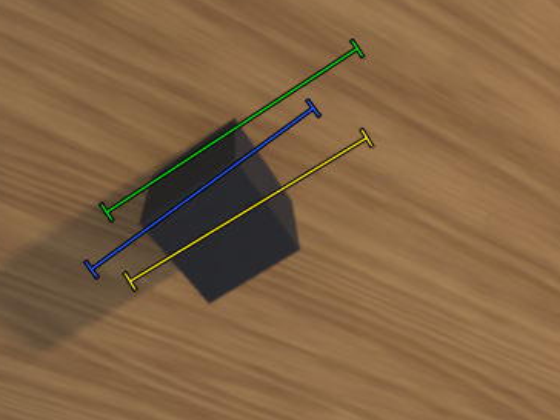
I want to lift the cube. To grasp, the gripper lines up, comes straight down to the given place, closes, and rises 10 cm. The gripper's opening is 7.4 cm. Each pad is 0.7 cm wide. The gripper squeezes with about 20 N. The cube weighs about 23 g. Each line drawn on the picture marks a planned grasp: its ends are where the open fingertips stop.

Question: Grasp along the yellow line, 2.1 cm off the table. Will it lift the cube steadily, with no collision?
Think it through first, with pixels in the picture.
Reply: Open fingertips: (130, 281) and (366, 137)
Way in: clear.
The fingers overlap it by 0.8 cm from their tips.
Width at the pads: 2.9 cm
Once gripped, the pads press on it head-on.
Weight: about 23 g
Center of mass: (221, 211), 0.1 cm horizontally from the middle of where it's gripped
The pads can hold that.
Answer: Yes.
